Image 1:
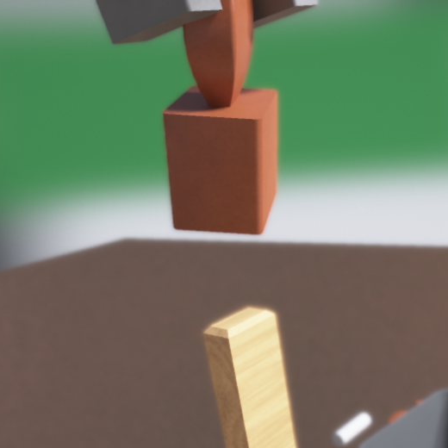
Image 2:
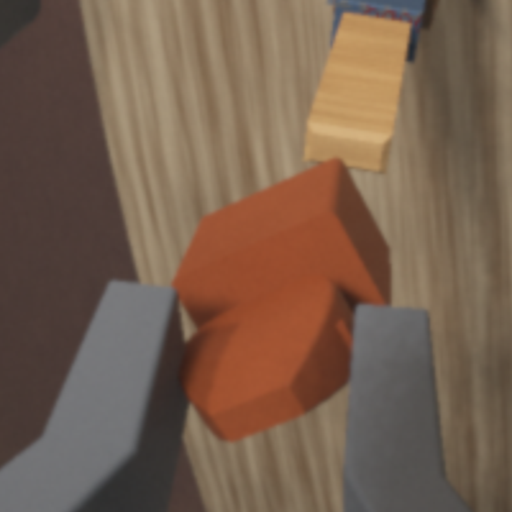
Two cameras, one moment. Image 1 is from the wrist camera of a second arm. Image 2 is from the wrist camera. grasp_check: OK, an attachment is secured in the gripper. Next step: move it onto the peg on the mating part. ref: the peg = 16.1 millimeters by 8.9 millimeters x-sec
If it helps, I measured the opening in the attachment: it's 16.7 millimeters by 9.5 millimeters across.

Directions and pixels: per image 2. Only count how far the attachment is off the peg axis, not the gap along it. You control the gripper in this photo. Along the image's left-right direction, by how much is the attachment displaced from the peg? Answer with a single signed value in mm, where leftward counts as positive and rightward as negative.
+5 mm

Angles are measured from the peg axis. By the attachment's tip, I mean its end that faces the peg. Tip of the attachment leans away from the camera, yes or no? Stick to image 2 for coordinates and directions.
Yes

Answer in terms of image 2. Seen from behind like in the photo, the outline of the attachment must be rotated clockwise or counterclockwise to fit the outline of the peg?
clockwise

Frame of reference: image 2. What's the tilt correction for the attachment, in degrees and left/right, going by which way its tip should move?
2° right

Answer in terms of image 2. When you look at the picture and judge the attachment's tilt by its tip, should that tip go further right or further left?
The tip should go further right.

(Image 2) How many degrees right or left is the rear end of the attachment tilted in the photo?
2° right.

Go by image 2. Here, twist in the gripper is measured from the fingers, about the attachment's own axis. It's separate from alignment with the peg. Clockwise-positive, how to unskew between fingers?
+30°

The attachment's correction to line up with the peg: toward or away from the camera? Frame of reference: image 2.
Toward
